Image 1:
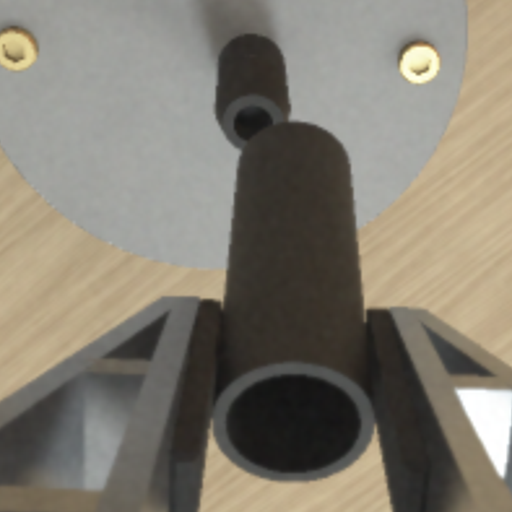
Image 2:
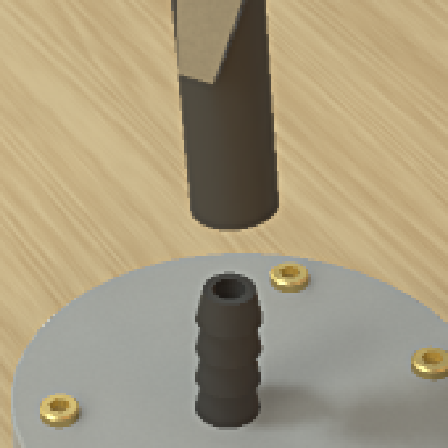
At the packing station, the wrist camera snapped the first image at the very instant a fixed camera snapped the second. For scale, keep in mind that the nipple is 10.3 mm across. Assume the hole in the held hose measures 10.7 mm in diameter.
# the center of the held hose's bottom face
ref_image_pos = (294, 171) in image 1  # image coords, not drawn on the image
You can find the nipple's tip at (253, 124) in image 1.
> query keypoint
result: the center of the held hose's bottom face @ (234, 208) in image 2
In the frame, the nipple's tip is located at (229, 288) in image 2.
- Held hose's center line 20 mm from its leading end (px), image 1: (293, 273)
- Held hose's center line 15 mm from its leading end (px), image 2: (227, 118)
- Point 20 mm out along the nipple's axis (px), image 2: (231, 180)
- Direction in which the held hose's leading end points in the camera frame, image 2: [0.15, 0.82, 0.55]
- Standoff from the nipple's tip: 18 mm
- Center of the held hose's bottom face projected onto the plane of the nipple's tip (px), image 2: (233, 307)
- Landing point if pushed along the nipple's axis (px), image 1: (287, 113)
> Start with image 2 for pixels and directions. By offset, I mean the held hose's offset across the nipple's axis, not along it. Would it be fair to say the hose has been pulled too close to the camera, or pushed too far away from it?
pulled
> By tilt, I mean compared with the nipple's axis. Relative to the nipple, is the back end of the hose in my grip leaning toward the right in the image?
No
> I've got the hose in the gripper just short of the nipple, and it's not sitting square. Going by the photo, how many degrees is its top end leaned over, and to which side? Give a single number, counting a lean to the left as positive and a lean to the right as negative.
5°
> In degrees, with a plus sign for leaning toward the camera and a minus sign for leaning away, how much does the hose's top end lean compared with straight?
-4°
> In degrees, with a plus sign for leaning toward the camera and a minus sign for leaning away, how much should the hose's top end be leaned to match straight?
+4°
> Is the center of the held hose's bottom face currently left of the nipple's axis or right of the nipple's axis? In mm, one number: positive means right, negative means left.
1
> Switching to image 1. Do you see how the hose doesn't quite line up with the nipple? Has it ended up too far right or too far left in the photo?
It's ended up too far right.
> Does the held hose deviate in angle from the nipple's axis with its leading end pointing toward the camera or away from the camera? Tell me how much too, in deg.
5° toward
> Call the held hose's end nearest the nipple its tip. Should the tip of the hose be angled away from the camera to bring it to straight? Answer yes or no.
yes
